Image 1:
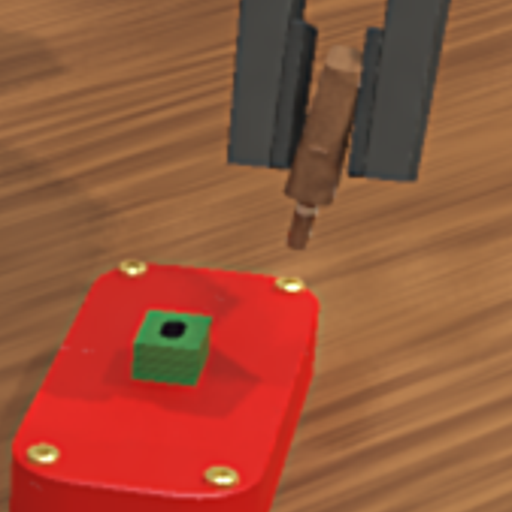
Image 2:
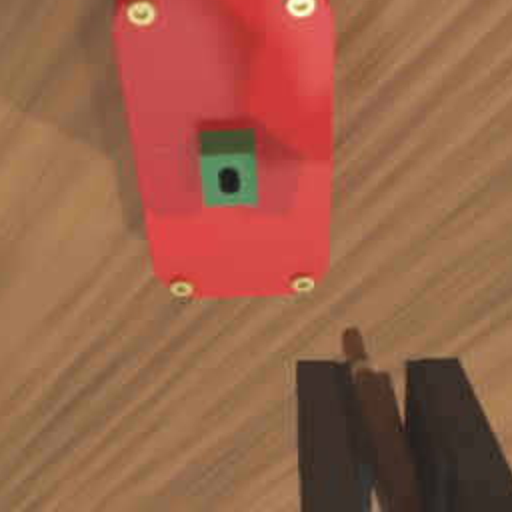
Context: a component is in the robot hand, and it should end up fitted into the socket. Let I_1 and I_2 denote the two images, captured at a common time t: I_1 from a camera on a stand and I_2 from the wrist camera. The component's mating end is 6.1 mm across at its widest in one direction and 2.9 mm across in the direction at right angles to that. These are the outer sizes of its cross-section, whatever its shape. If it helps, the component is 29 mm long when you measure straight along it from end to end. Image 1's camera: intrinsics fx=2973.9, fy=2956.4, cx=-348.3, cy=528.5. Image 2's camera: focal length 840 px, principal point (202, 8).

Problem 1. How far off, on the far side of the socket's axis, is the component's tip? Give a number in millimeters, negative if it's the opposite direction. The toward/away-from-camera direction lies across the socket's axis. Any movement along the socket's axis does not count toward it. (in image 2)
+14.6

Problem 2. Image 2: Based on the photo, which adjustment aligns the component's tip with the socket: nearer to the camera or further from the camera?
Nearer

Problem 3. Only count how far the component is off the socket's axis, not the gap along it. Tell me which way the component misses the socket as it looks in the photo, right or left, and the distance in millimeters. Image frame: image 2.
Right, 18.2 millimeters

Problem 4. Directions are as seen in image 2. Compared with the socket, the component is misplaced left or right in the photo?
Right

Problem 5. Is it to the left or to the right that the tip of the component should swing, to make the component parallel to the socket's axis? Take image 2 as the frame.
Right

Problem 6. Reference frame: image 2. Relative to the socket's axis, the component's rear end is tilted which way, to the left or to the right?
Right

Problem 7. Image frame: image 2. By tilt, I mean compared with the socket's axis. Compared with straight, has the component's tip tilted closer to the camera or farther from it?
Closer to the camera.

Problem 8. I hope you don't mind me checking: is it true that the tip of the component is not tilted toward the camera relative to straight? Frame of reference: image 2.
No
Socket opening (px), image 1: (173, 329)
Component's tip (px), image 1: (297, 240)
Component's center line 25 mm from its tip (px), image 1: (339, 84)
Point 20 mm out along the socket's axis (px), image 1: (181, 206)
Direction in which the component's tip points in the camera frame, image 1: [-0.10, 0.80, 0.59]
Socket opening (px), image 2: (229, 180)
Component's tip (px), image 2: (349, 335)
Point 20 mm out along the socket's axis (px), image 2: (231, 275)
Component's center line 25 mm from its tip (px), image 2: (400, 501)
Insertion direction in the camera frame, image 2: [0.01, -0.58, 0.81]
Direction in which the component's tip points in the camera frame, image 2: [-0.15, -0.64, 0.75]
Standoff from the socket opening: 22.2 mm
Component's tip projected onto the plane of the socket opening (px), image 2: (334, 228)
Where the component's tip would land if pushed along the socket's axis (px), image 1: (285, 381)

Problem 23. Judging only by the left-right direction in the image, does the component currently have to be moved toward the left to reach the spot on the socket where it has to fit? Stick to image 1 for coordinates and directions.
Yes
